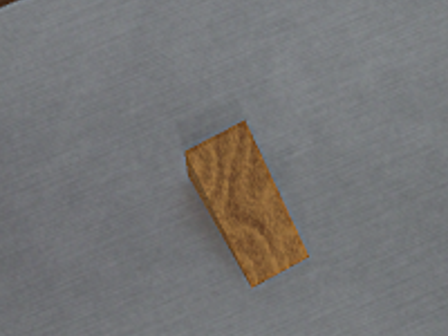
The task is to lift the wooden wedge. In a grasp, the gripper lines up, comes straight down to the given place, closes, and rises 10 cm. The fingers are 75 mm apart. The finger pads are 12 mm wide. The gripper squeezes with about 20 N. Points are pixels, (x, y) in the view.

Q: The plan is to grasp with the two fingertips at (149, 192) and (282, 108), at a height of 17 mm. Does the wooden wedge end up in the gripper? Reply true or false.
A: true
